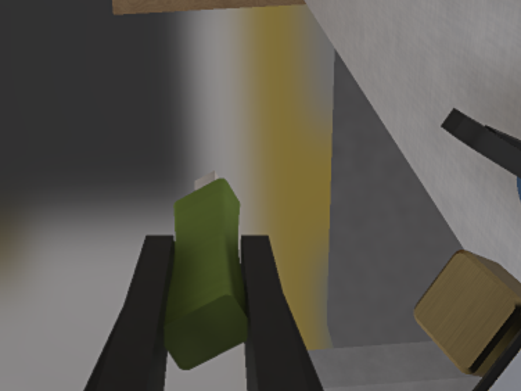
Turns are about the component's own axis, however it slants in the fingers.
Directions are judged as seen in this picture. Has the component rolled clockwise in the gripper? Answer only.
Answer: no
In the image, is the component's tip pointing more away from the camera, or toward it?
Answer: away
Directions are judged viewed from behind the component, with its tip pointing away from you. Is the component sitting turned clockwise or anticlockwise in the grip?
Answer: anticlockwise
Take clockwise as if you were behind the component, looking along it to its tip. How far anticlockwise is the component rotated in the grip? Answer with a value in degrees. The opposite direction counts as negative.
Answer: 30
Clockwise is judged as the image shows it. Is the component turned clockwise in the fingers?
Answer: no
